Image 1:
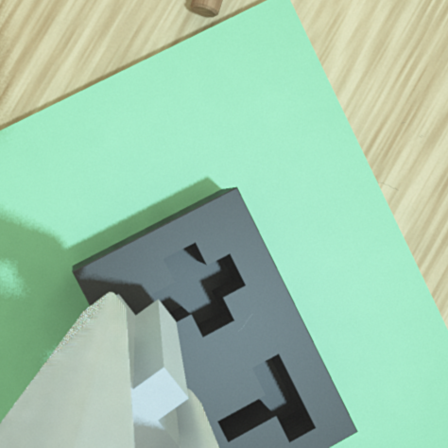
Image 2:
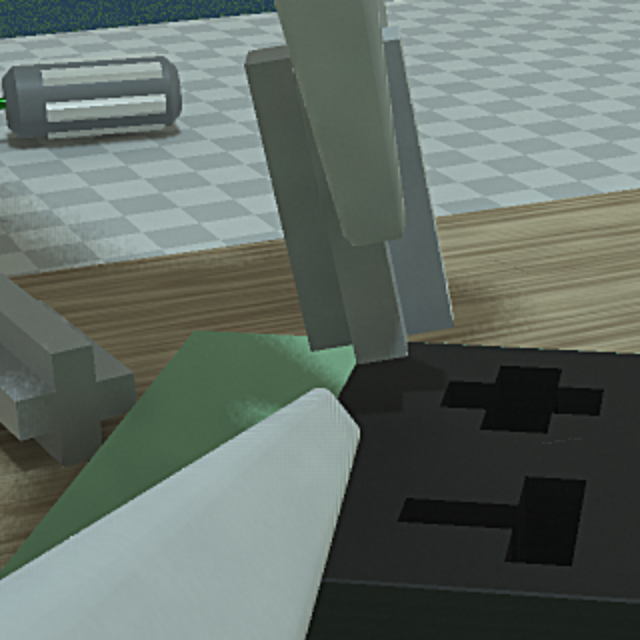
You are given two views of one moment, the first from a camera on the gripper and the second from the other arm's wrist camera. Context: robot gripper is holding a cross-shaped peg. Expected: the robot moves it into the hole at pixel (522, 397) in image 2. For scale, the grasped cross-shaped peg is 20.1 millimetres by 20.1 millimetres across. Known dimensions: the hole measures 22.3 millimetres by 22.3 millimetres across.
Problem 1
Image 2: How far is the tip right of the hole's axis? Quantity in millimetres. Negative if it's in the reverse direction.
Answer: -19.7
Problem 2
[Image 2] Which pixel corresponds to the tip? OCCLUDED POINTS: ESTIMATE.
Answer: (382, 329)
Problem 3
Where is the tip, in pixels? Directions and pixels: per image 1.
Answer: (132, 335)
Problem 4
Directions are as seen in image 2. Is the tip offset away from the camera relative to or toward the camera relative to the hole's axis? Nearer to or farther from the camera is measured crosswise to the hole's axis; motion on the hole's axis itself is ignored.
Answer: away
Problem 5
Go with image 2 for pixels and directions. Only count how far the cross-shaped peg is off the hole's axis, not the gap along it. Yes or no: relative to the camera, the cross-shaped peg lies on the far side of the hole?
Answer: Yes
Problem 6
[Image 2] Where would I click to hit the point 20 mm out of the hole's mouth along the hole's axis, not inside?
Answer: (524, 264)
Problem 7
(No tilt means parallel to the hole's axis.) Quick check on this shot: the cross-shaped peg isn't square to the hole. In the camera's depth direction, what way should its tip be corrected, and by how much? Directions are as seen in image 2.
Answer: Toward the camera, 3.1°
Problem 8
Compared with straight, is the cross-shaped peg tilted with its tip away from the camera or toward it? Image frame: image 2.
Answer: It's tilted with its tip away from the camera.
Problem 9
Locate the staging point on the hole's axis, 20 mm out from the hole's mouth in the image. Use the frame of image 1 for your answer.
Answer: (216, 301)
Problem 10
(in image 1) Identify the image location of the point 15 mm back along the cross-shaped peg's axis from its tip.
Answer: (131, 359)
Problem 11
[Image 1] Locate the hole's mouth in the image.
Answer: (199, 289)
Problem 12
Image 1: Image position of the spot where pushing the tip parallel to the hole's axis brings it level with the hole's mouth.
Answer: (129, 328)
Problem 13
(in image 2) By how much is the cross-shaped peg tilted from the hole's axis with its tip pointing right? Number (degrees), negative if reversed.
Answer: +9.3
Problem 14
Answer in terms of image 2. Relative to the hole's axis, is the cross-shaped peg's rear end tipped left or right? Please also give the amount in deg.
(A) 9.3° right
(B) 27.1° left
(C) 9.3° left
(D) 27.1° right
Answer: C
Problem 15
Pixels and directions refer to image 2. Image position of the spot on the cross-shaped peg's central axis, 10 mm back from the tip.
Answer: (368, 264)
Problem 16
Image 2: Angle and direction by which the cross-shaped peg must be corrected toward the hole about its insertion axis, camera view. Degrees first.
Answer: 10.7° clockwise
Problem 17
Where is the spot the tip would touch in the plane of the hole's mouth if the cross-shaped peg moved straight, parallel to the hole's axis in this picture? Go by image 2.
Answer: (383, 391)
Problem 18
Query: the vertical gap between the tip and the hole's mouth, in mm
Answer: 9.5
